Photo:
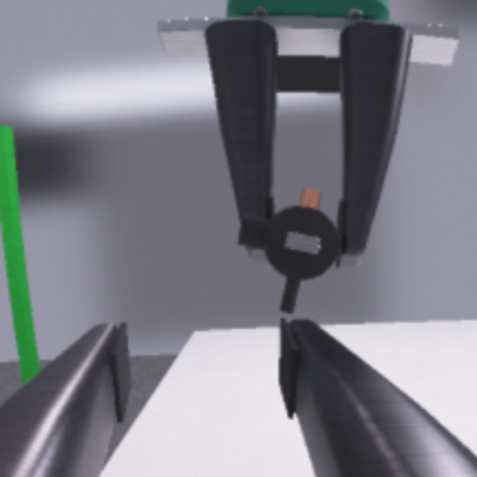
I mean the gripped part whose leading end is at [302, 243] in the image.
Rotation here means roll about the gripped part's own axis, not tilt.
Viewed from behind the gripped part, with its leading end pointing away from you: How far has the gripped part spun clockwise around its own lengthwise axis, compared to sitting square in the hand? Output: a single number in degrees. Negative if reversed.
-10

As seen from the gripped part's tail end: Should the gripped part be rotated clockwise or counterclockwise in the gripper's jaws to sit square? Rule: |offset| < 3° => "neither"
Clockwise
